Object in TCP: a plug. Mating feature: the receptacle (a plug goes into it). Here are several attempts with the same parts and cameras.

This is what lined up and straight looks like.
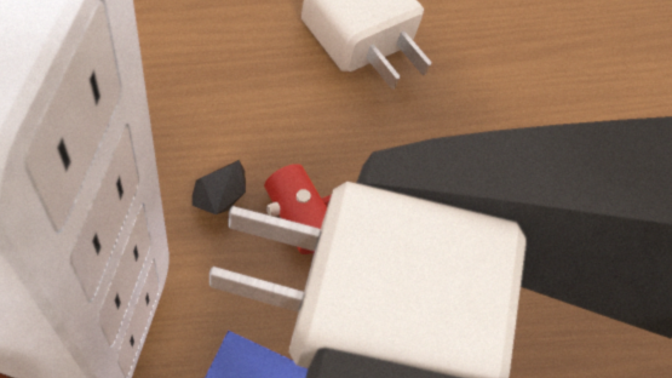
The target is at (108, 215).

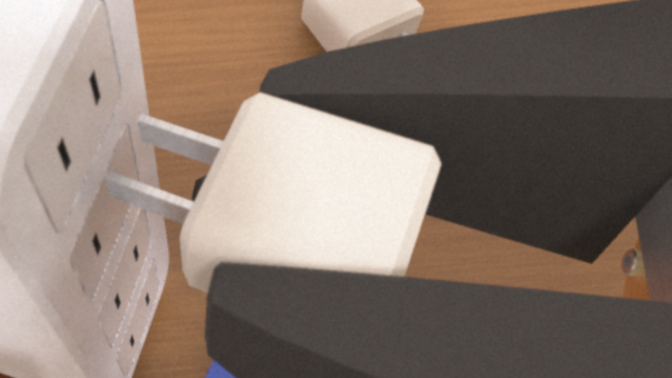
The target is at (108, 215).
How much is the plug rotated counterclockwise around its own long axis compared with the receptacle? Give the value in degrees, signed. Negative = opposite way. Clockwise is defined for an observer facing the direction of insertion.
-1

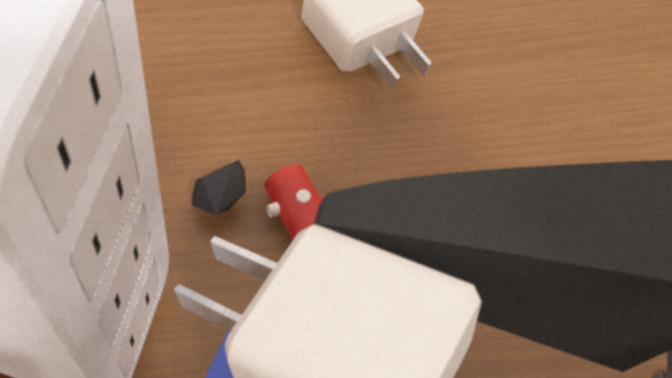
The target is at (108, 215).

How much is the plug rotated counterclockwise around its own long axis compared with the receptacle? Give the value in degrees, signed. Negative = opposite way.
-5
